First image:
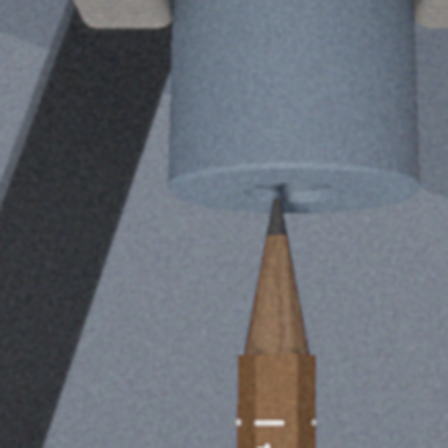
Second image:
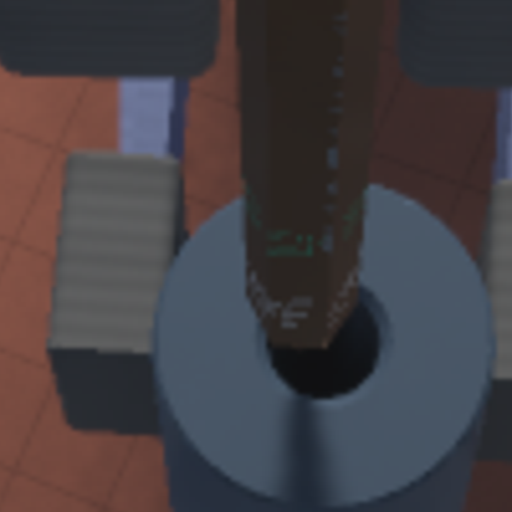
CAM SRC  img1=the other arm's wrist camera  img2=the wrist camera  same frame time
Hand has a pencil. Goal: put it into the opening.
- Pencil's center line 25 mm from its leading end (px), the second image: (302, 257)
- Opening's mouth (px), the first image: (293, 192)
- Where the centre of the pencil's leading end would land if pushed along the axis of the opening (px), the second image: (300, 346)
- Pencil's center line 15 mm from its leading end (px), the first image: (276, 369)
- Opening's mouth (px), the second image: (323, 340)
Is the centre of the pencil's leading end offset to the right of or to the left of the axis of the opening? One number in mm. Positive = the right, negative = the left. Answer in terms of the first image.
-1.5
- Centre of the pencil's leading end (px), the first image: (277, 198)
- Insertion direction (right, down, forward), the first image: [0.00, -0.93, 0.37]
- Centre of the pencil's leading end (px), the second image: (300, 344)
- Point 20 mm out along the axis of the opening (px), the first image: (293, 423)
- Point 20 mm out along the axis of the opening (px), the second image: (328, 255)
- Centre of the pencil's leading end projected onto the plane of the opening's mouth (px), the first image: (277, 194)
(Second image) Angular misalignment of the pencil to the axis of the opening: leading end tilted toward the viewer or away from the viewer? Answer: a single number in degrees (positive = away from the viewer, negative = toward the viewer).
3
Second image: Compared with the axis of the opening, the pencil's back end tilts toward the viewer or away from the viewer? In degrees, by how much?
3 deg toward
